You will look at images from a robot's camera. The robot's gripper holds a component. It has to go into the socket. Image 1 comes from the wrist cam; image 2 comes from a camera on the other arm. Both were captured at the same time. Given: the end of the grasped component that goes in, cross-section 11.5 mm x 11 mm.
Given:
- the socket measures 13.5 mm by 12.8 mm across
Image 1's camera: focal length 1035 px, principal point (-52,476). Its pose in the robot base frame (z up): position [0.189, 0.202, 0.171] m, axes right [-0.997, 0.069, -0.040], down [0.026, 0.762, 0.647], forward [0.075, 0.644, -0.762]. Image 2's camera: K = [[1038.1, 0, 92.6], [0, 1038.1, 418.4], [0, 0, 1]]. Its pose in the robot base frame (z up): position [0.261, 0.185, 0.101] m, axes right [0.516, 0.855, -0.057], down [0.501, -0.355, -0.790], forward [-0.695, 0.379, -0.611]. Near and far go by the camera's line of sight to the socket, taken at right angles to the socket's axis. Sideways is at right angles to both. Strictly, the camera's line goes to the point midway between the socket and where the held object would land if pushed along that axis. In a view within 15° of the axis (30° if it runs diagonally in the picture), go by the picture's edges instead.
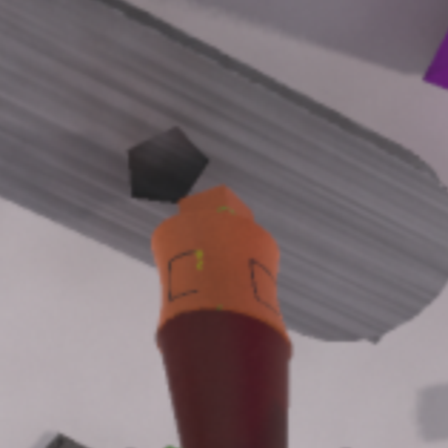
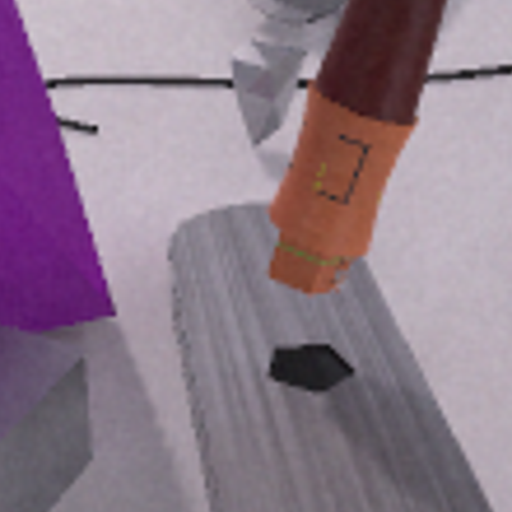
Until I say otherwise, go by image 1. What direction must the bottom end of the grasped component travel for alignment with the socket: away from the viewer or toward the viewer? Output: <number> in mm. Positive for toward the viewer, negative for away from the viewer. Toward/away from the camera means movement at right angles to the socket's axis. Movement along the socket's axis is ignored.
4.2

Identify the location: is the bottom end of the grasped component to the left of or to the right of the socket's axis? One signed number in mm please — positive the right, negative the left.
4.7

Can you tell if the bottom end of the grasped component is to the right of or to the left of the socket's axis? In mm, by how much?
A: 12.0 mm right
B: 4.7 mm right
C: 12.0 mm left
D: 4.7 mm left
B

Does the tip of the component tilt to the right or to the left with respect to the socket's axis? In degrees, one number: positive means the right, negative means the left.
8.3

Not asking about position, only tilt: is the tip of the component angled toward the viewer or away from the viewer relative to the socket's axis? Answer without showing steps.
Toward
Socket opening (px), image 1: (165,168)
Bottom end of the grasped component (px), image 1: (211,213)
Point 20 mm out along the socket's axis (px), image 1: (181,225)
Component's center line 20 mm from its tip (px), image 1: (220,310)
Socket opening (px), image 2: (309,366)
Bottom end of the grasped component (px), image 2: (300,278)
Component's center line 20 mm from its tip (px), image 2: (346,148)
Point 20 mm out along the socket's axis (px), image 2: (319,248)
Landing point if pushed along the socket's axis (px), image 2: (295,343)
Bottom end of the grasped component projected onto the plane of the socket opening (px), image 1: (200,180)
